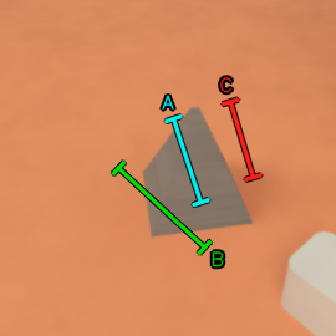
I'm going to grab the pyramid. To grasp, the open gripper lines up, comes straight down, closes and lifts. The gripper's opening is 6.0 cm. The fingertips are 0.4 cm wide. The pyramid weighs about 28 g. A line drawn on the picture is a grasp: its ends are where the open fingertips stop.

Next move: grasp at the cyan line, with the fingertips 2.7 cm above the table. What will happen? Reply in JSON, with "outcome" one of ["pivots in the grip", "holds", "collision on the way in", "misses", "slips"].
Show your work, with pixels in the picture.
Open fingertips: [173, 118] and [200, 202]
Way in: clear.
The fingers overlap it by 1.7 cm from their tips.
Width at the pads: 2.0 cm
Once gripped, the pads press on it about 25° from head-on.
Weight: about 28 g
Center of mass: [194, 174], 0.5 cm horizontally from the middle of where it's gripped
The pads can hold that.
Answer: {"outcome": "holds"}
